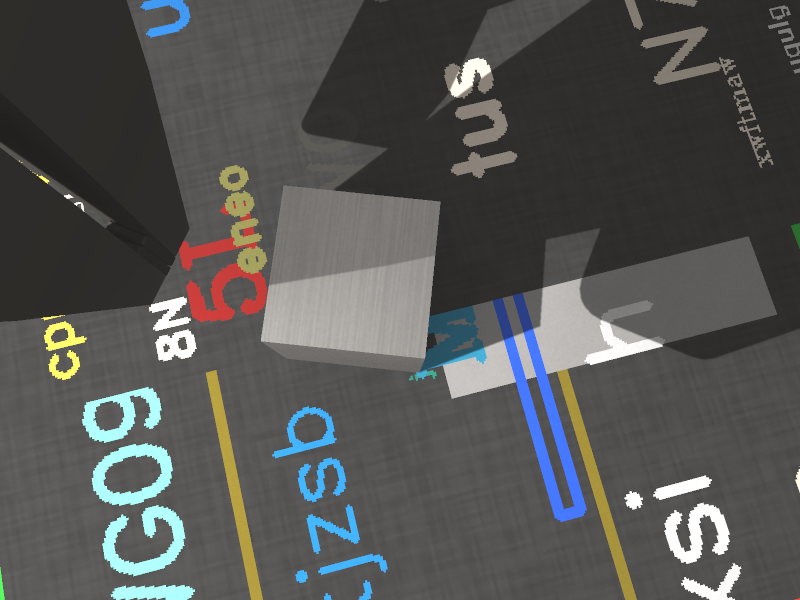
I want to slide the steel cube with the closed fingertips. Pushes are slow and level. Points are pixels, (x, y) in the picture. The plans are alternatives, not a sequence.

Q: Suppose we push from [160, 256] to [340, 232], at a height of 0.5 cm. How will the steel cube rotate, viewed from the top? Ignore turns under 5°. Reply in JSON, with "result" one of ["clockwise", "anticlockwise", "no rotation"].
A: {"result": "clockwise"}

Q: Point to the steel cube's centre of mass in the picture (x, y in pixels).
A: [356, 286]

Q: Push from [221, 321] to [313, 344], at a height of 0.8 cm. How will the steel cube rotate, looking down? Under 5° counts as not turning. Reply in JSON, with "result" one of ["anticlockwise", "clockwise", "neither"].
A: {"result": "anticlockwise"}

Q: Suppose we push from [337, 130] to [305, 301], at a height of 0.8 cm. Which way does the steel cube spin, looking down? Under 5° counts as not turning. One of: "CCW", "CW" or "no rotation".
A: CCW

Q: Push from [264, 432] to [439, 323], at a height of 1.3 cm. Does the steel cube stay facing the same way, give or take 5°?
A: No
